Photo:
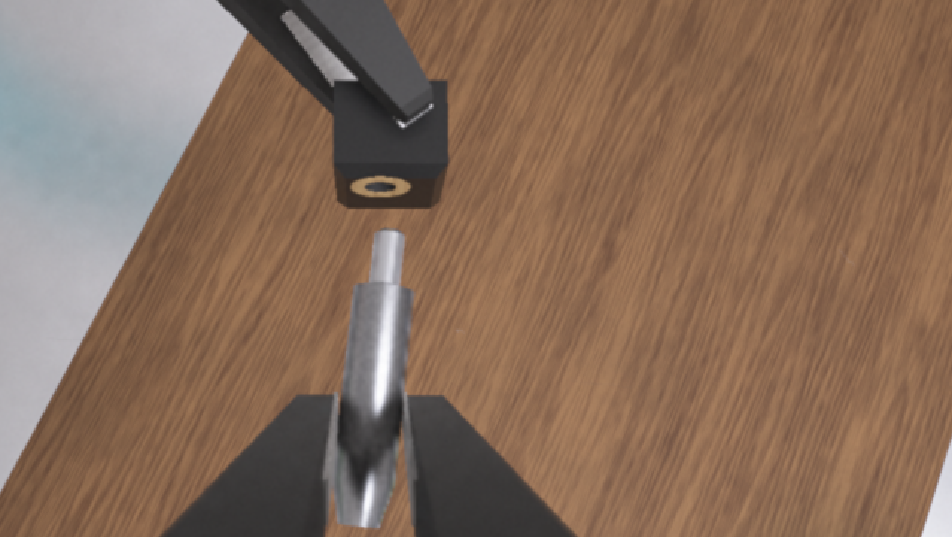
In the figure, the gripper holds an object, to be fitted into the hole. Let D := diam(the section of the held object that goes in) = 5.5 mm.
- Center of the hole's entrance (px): [380, 187]
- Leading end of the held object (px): [390, 231]
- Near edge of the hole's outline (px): [380, 181]
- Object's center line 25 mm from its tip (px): [375, 368]
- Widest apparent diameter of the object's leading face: 21 px
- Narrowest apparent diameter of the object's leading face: 6 px
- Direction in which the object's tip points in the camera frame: [0.11, -0.97, 0.21]
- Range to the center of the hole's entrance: 17.0 cm
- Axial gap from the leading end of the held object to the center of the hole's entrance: 9.6 mm
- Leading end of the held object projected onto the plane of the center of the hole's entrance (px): [390, 180]
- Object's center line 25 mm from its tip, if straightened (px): [390, 369]
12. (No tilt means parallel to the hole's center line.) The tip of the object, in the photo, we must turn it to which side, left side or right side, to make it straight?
left
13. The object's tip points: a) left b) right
b
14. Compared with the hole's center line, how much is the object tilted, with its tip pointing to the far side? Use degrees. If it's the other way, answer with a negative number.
0.2
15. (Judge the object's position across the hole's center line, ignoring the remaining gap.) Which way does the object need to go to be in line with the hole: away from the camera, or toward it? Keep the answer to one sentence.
It needs to go away from the camera.
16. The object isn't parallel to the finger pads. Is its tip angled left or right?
Right
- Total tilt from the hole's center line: 6.0°
